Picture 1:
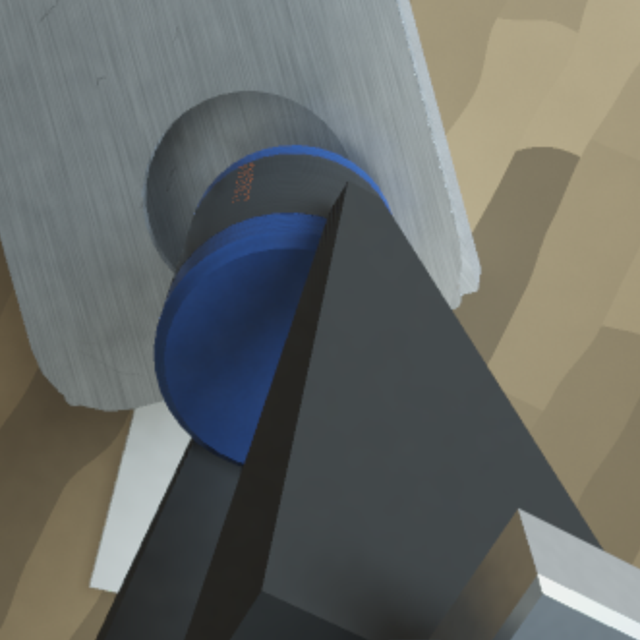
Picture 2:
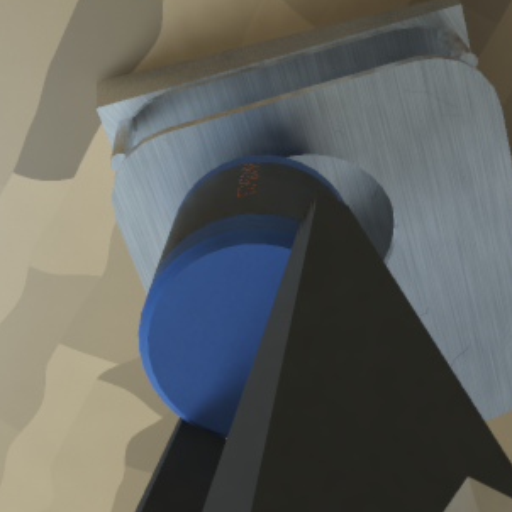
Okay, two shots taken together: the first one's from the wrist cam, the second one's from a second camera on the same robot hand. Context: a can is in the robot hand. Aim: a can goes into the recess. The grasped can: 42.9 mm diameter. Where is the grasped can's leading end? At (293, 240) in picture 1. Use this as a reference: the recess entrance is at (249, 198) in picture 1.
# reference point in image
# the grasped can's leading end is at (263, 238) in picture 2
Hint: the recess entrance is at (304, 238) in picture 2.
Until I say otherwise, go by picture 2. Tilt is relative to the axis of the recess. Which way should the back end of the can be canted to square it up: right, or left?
It should be canted right.
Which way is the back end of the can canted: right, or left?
It's canted left.
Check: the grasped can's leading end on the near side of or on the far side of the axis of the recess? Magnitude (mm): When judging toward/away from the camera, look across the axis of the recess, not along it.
Near side, 8.4 mm
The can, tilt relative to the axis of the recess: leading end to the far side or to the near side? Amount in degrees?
Far side, 11°
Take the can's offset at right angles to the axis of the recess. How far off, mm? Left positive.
9.9 mm
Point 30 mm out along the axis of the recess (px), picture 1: (223, 226)
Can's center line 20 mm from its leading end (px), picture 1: (291, 280)
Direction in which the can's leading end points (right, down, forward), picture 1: [-0.06, -0.21, 0.98]
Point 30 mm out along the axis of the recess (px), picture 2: (319, 309)
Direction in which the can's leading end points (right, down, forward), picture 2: [-0.06, -0.21, 0.98]
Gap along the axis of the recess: 10.0 mm
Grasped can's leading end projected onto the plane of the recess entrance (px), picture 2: (261, 216)
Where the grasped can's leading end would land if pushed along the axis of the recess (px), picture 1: (299, 230)
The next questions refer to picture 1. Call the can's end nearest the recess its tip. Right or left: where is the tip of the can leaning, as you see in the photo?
left
